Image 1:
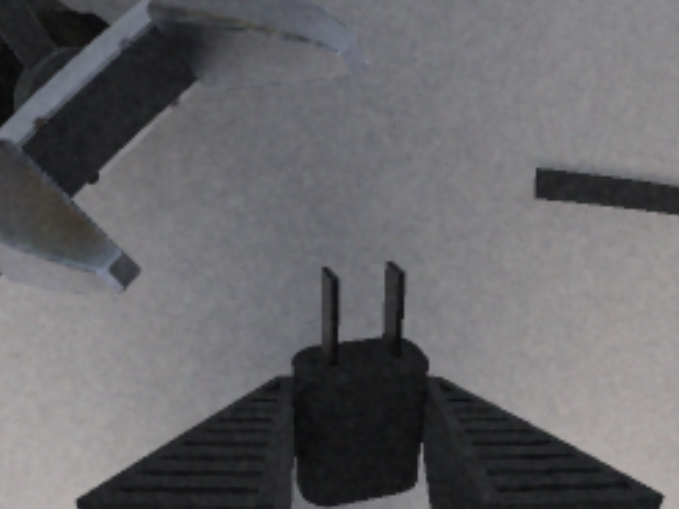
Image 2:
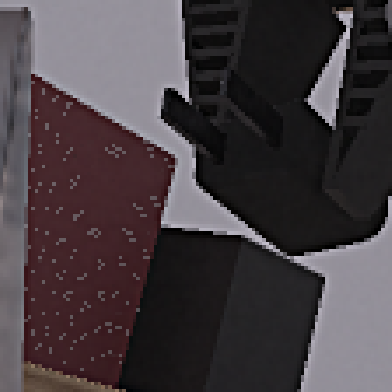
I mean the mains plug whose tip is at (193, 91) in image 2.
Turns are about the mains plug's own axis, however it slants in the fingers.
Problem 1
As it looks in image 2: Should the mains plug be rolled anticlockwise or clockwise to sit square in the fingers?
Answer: Clockwise

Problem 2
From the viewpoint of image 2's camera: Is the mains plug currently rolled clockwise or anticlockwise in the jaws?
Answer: Anticlockwise
